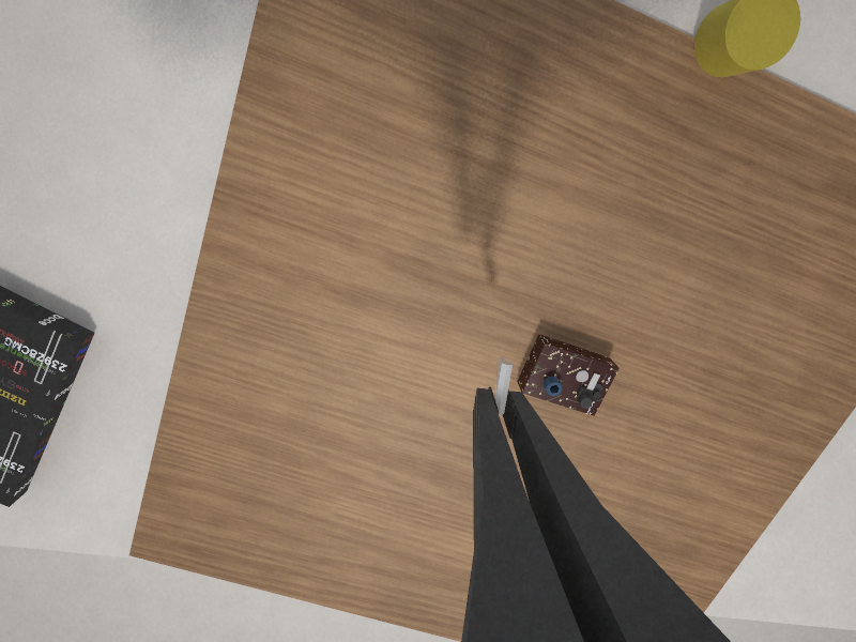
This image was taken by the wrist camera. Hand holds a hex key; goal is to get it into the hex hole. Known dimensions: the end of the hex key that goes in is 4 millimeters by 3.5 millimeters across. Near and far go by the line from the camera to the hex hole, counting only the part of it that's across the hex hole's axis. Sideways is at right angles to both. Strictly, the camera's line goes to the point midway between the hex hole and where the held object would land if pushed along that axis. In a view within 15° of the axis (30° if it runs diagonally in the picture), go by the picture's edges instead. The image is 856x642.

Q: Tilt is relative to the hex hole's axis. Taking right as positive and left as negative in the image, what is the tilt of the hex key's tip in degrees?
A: 7.3°

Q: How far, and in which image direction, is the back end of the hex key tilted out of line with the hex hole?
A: 7.3° to the left

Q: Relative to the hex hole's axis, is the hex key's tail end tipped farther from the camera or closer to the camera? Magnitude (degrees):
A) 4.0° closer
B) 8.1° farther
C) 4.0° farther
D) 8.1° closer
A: D

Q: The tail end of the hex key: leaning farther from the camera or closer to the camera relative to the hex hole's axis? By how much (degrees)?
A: Closer, 8.1°

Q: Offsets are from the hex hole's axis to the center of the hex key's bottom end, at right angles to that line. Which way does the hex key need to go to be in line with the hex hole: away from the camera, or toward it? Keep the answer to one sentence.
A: It needs to go away from the camera.

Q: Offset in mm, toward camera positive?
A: 34 mm

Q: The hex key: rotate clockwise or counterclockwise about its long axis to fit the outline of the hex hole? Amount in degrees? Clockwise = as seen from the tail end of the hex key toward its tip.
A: Can't tell exactly from this view: somewhere between 43.0° clockwise and 9.0° clockwise. A closer look or another angle would help.

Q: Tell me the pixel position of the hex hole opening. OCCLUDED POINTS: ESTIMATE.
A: (554, 389)

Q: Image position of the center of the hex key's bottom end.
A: (501, 360)

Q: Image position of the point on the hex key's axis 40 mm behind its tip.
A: (499, 400)

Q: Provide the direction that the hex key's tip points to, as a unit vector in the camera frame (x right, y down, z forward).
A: [0.16, -0.26, 0.95]

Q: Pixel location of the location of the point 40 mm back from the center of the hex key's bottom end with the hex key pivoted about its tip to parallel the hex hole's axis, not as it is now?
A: (520, 408)

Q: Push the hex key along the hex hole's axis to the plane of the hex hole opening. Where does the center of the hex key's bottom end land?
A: (494, 343)
